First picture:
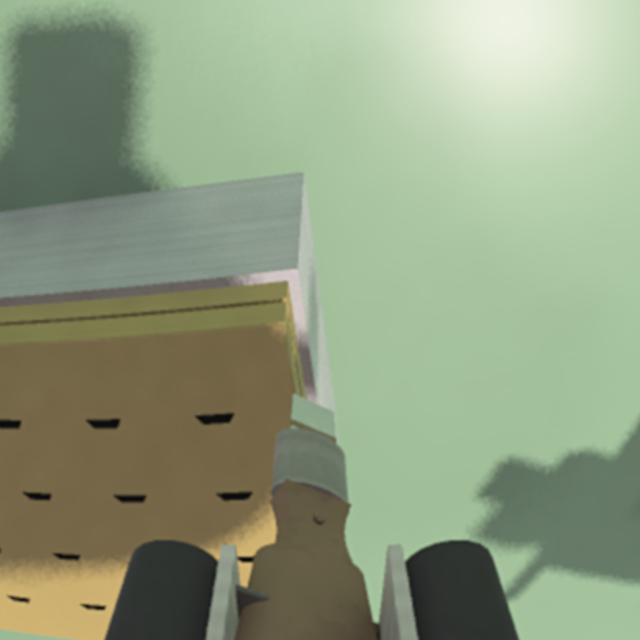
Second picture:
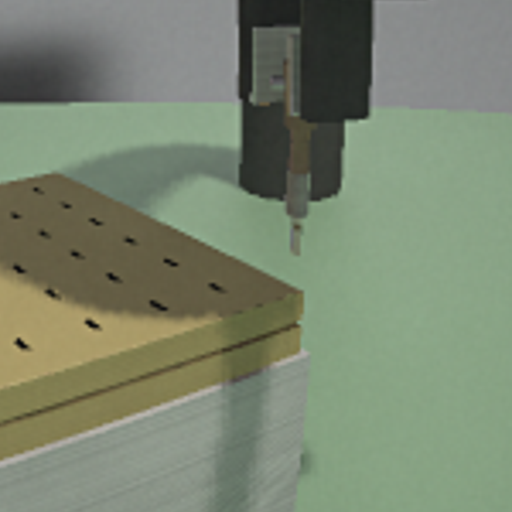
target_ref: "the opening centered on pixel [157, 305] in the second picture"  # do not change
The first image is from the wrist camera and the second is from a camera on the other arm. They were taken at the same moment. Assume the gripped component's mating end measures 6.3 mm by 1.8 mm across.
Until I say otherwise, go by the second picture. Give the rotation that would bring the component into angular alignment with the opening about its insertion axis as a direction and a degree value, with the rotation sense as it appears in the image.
anticlockwise 36 deg
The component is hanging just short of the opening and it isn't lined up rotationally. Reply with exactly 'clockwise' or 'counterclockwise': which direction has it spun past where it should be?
clockwise
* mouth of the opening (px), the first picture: [235, 496]
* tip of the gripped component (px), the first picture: [310, 407]
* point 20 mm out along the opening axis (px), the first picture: [221, 581]
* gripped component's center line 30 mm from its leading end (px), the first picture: [310, 581]
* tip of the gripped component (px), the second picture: [294, 251]
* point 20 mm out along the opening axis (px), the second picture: [156, 222]
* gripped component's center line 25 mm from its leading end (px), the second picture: [299, 141]
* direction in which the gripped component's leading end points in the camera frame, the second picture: [0.04, 0.92, 0.39]
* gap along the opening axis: 12.7 mm
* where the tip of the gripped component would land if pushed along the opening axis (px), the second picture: [291, 302]
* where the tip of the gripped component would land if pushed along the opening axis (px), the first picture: [311, 360]
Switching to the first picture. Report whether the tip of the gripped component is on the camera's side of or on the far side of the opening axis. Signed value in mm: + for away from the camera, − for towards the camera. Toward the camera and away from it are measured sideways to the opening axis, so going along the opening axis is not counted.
-29.3
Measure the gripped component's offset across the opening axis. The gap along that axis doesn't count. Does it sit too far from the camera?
No.
